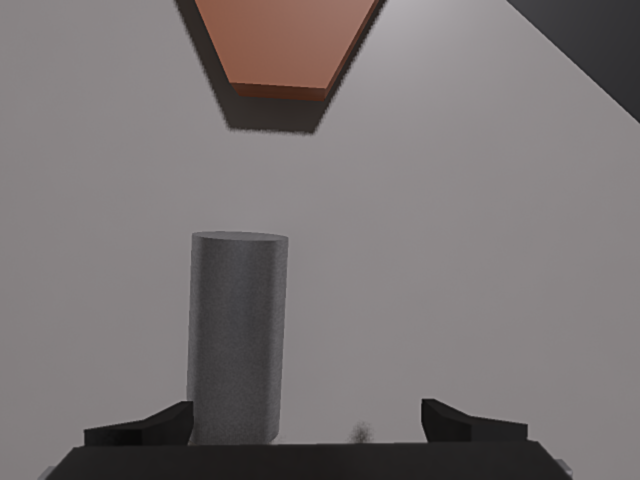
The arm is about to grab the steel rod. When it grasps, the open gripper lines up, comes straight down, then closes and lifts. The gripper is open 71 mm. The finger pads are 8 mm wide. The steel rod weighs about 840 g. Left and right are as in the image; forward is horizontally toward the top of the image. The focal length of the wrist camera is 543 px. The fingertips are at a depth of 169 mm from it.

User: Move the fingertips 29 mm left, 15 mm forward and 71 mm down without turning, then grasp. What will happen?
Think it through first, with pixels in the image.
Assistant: Open fingertips: (159, 314) and (321, 313)
Their height above the table: 14 mm
Way in: clear.
The fingers overlap it by 27 mm from their tips.
Width at the pads: 40 mm
Once gripped, the pads press on it head-on.
Weight: about 840 g
Center of mass: (236, 333), 7 mm horizontally from the middle of where it's gripped
The pads can hold that.
Answer: It's held firmly, and lifts cleanly.
